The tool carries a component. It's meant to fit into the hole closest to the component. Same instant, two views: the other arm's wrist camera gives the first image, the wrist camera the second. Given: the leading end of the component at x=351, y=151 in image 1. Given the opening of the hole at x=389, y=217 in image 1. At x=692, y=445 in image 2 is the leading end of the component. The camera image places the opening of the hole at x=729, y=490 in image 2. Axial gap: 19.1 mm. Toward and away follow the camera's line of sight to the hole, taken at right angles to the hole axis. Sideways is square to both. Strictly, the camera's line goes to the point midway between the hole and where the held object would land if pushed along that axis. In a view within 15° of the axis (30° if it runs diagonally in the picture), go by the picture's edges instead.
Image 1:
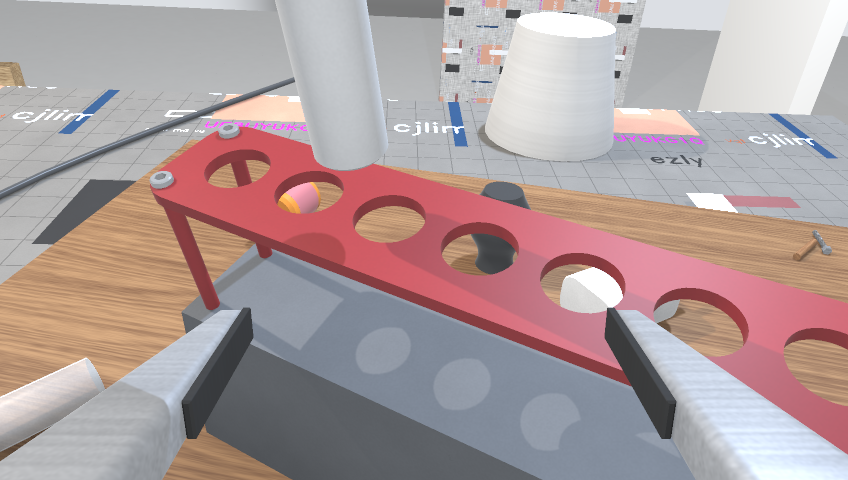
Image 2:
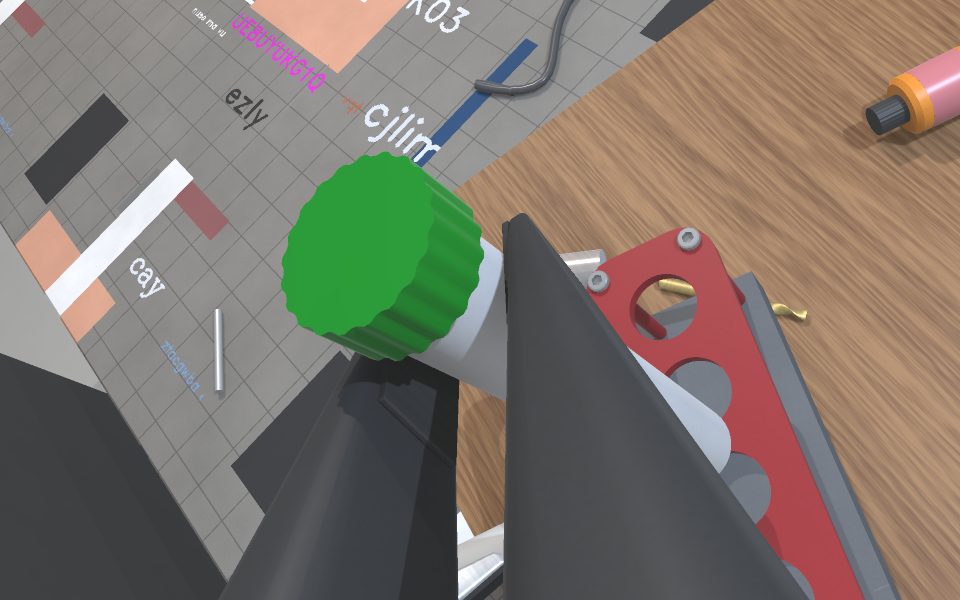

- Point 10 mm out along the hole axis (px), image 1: x=385, y=187
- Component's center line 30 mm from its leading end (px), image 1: x=328, y=36
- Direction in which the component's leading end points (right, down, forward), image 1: [0.09, 0.74, 0.67]
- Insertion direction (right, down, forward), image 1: [0.04, 0.74, 0.67]
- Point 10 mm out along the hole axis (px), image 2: x=718, y=485
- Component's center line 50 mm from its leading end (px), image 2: x=602, y=391
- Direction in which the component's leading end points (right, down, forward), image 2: [0.54, 0.34, 0.77]
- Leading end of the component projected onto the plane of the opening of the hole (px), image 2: x=715, y=458
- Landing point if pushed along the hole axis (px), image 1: x=360, y=210
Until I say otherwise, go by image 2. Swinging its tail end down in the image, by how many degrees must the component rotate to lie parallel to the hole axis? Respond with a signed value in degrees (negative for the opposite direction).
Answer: 0.9
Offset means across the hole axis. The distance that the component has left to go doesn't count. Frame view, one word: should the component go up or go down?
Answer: down
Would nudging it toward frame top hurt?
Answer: Yes
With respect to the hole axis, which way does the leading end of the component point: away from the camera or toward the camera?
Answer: Toward
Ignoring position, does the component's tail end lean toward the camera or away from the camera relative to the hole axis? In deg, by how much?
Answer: Away, 2.4°
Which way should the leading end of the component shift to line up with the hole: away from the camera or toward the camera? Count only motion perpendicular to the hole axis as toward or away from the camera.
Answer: Toward
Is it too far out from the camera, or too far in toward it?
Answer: Too far out from the camera, 6.7 mm.
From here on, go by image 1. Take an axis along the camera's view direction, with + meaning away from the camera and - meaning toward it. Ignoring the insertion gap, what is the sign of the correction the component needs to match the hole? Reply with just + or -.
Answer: -
